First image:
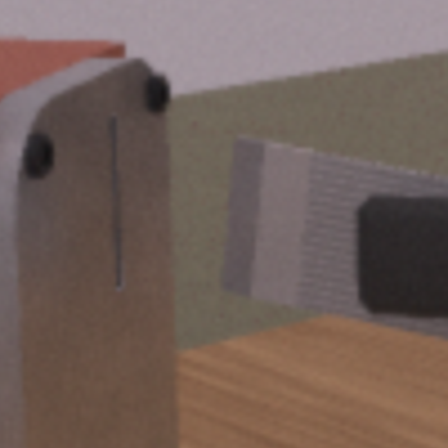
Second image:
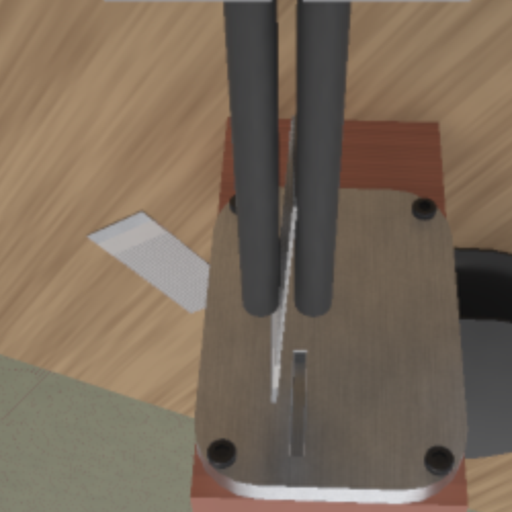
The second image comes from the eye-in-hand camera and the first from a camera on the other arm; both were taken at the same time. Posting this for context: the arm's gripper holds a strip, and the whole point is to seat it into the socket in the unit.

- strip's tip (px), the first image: [228, 213]
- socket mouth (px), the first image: [117, 203]
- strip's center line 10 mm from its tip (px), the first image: [305, 229]
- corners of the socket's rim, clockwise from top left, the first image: [111, 119], [117, 116], [124, 284], [117, 289]
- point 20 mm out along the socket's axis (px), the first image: [275, 210]
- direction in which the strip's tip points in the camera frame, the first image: [-0.93, -0.17, 0.31]
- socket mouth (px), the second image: [298, 401]
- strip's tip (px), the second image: [273, 355]
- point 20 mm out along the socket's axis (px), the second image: [299, 343]
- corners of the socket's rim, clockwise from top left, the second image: [294, 351], [306, 351], [303, 454], [290, 454]
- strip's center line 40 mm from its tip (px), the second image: [291, 182]
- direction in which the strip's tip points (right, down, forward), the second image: [-0.07, 0.69, 0.72]
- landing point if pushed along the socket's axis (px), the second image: [274, 391]
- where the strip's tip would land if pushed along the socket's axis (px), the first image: [131, 209]

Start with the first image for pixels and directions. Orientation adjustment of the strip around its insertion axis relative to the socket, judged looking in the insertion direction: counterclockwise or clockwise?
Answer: clockwise

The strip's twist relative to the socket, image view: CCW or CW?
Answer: CCW

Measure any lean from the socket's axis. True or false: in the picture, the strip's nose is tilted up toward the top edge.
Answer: True

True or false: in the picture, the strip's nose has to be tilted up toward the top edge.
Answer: False

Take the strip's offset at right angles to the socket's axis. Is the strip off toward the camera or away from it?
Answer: away

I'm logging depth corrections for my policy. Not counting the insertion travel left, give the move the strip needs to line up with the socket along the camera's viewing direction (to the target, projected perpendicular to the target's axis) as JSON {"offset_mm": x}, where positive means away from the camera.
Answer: {"offset_mm": -4.7}

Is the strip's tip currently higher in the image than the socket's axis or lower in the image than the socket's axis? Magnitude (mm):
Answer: lower, 0.7 mm

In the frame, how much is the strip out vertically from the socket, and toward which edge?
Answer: 0.7 mm, toward the bottom edge

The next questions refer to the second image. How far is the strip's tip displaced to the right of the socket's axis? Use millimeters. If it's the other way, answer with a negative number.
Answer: -4.4

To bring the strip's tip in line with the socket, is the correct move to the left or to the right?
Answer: right

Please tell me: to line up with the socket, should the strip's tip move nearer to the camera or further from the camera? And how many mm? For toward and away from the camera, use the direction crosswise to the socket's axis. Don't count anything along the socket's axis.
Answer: nearer, 2.0 mm
